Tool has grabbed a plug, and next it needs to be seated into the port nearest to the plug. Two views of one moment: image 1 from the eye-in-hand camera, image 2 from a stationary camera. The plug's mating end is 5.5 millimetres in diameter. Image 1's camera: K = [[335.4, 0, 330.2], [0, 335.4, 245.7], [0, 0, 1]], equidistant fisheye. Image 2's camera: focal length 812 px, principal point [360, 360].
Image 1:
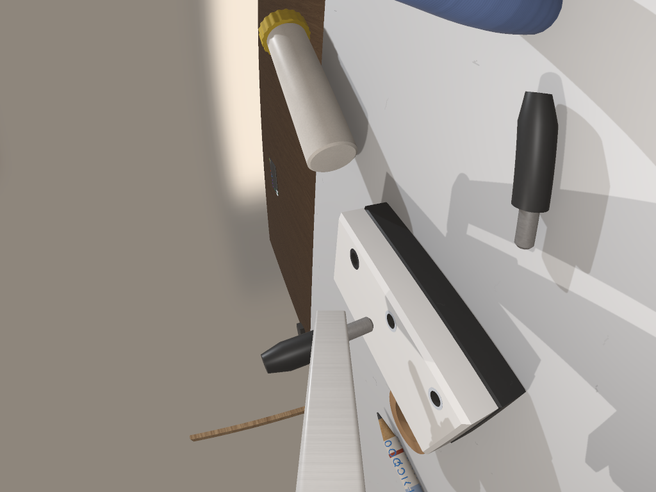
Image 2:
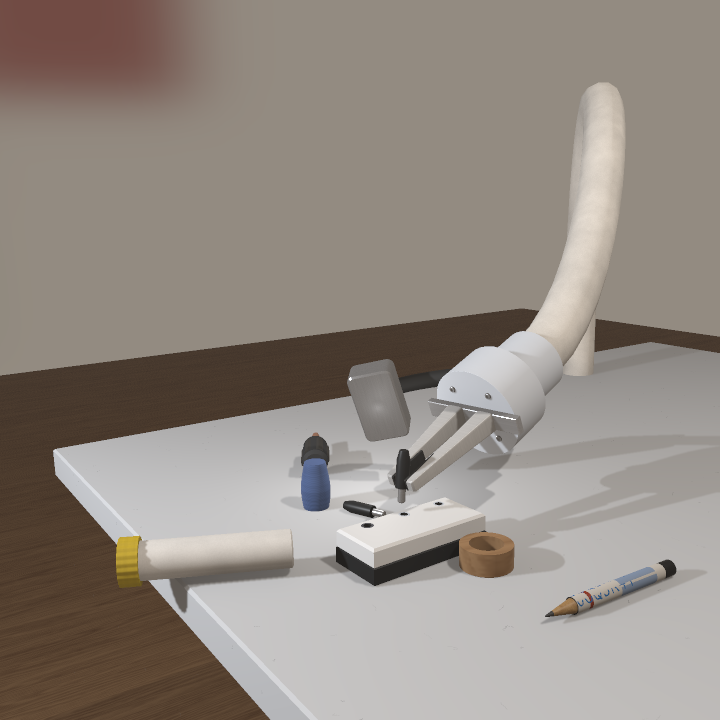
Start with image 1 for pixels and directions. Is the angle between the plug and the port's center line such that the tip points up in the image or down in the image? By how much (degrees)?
up, 4 degrees
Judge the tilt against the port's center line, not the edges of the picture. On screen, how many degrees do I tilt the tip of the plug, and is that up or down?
4°, down
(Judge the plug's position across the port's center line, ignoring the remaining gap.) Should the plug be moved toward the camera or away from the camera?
away from the camera
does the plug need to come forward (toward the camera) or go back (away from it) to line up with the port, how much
back, 2 mm
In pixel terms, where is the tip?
[370, 323]
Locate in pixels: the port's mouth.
[390, 321]
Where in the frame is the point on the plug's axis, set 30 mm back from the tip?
[288, 355]
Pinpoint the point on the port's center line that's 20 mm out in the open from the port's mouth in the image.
[338, 338]
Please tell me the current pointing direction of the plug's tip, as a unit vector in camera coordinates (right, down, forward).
[0.90, -0.27, 0.36]
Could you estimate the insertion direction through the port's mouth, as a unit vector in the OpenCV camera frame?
[0.93, -0.22, 0.29]
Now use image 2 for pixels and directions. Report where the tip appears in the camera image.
[401, 502]
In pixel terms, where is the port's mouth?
[404, 514]
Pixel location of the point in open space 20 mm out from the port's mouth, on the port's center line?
[403, 487]
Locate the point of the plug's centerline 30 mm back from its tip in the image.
[403, 461]
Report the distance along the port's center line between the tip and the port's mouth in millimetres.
8 mm
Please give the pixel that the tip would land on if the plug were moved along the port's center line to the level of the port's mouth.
[401, 513]
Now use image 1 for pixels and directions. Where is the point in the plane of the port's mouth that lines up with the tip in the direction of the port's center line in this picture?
[391, 316]
